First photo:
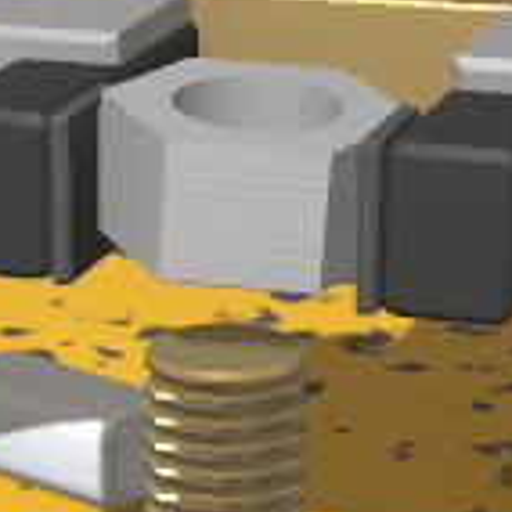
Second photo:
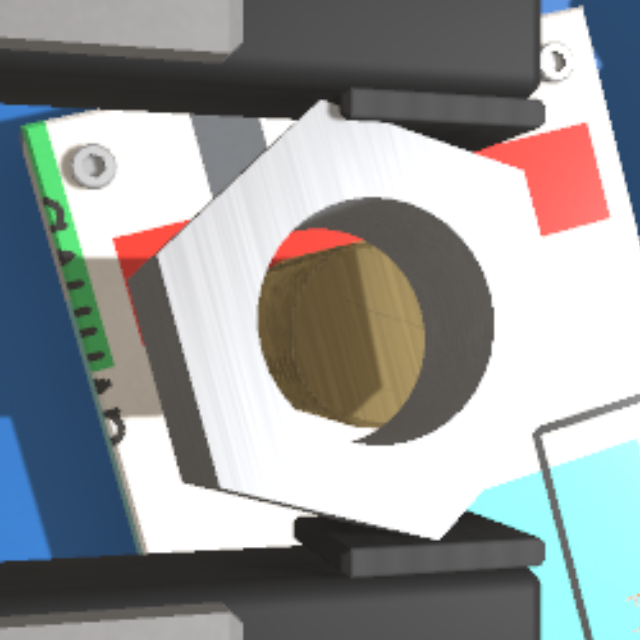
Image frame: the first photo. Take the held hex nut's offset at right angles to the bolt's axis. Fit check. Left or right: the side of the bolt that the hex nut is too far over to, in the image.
Right
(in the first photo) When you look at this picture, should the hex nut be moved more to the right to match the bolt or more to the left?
left
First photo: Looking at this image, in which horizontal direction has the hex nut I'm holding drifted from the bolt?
To the right.
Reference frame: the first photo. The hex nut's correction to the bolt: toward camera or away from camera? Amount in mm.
Toward camera, 7 mm.
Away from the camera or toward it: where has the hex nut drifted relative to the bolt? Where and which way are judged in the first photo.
Away from it
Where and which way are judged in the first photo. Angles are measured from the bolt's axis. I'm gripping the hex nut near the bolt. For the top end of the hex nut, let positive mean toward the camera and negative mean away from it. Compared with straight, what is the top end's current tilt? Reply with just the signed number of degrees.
4
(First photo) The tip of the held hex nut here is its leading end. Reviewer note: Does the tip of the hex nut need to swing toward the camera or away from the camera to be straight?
The tip needs to swing 4° toward the camera.
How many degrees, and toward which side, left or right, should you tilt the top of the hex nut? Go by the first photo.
4 degrees, left
